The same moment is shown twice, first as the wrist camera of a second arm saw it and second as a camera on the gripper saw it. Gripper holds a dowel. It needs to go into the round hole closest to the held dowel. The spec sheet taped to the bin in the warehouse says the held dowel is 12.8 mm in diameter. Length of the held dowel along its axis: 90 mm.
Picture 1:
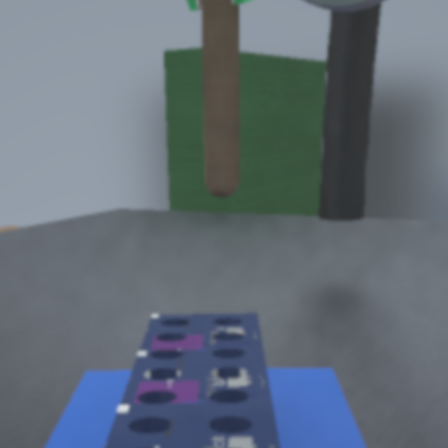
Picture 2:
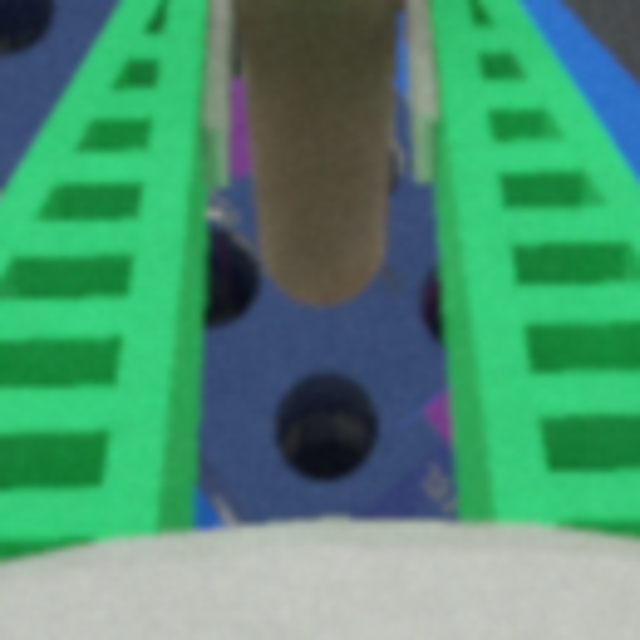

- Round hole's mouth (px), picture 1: (228, 353)
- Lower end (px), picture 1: (222, 197)
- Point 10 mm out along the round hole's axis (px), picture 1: (228, 328)
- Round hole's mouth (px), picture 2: (326, 426)
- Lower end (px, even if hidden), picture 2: (322, 258)
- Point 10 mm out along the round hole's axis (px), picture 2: (325, 407)
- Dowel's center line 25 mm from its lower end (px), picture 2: (321, 176)
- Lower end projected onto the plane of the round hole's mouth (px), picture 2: (325, 402)
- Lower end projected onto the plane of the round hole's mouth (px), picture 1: (224, 355)
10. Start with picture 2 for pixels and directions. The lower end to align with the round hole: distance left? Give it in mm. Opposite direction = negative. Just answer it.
-0.2
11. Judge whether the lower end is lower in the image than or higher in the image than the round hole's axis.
Higher
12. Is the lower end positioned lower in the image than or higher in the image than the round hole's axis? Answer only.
Higher
